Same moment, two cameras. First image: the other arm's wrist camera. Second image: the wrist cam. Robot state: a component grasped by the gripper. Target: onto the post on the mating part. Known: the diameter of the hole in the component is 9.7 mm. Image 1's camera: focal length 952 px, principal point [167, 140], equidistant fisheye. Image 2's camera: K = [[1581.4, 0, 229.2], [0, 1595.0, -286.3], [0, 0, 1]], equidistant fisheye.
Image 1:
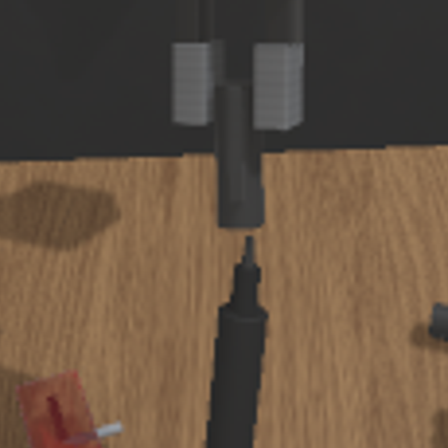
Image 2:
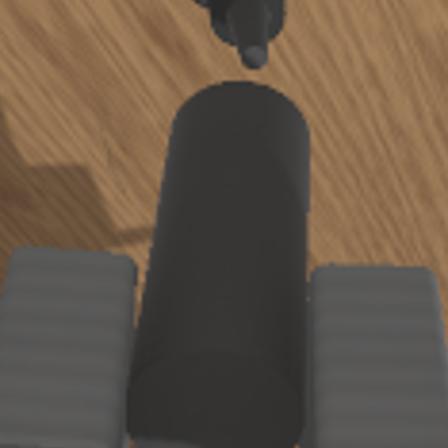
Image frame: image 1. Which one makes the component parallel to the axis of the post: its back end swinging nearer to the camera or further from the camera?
nearer
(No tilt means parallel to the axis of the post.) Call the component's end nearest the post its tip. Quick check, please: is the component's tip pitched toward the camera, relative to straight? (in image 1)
Yes
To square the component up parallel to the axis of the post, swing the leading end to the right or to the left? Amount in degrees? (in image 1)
left, 6°
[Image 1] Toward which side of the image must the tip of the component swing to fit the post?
Left
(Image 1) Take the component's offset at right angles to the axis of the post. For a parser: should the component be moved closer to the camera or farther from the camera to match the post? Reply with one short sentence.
It should be moved farther from the camera.
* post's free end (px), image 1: [250, 237]
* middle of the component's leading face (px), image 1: [240, 225]
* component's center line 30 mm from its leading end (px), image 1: [238, 117]
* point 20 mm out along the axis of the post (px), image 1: [256, 168]
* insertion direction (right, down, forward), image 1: [-0.07, 0.98, 0.19]
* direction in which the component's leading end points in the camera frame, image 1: [0.03, 0.99, 0.14]
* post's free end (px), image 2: [254, 58]
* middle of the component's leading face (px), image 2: [240, 139]
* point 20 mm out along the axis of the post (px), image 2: [270, 174]
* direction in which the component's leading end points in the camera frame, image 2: [0.06, -0.29, 0.96]
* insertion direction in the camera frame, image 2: [-0.06, -0.30, 0.95]
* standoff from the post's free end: 5 mm
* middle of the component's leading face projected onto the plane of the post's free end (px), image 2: [237, 113]
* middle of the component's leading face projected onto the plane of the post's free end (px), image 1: [239, 241]
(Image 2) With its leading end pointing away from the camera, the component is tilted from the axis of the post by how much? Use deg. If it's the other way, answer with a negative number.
1
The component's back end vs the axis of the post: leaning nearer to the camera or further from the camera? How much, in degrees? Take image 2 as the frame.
nearer, 1°
